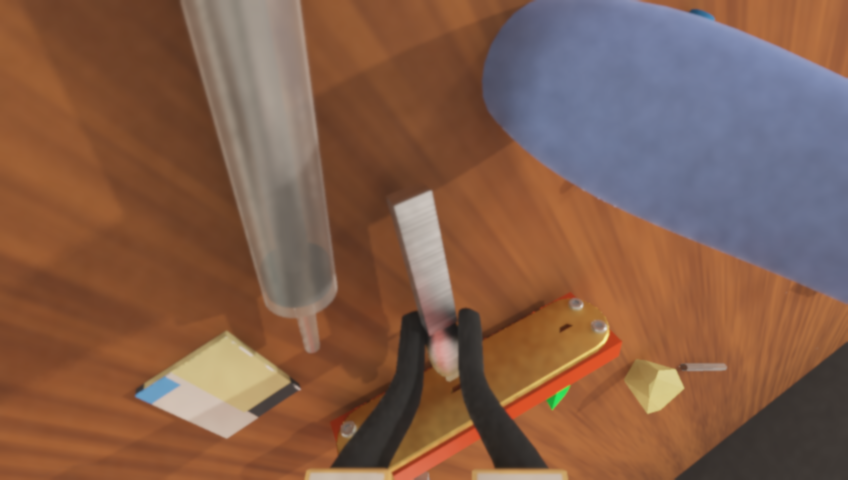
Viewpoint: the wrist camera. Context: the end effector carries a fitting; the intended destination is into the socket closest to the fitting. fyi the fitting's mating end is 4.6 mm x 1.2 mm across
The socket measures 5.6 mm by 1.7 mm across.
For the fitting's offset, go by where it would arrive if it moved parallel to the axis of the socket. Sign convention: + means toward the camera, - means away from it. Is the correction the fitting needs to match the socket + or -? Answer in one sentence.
The correction is -.

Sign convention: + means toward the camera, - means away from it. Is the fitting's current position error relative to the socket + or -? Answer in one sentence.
The error is +.

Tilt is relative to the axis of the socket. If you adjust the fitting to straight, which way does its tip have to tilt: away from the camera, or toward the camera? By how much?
Away from the camera, 4 degrees
